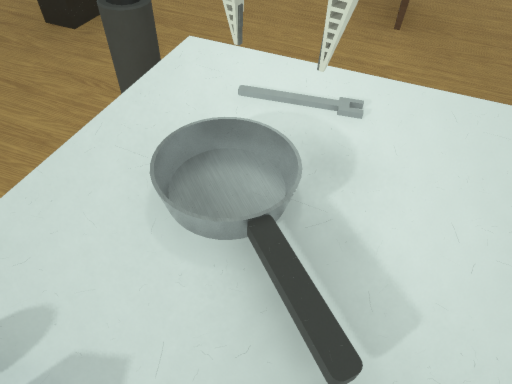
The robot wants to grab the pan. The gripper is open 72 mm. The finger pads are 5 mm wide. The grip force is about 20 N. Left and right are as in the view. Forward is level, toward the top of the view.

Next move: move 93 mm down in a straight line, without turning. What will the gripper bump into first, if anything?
The pan
